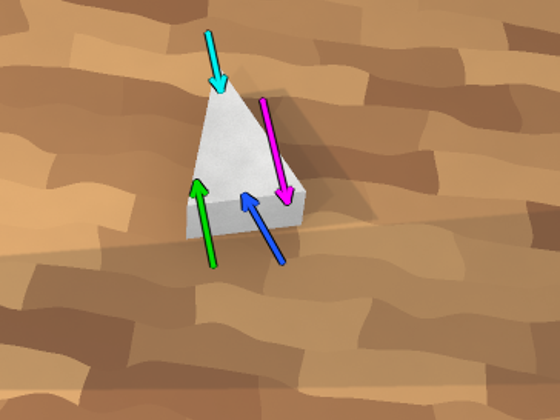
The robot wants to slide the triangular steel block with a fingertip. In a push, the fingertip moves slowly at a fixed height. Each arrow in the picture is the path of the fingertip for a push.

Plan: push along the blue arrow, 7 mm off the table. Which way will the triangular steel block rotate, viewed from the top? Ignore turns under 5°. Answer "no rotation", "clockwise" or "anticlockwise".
no rotation
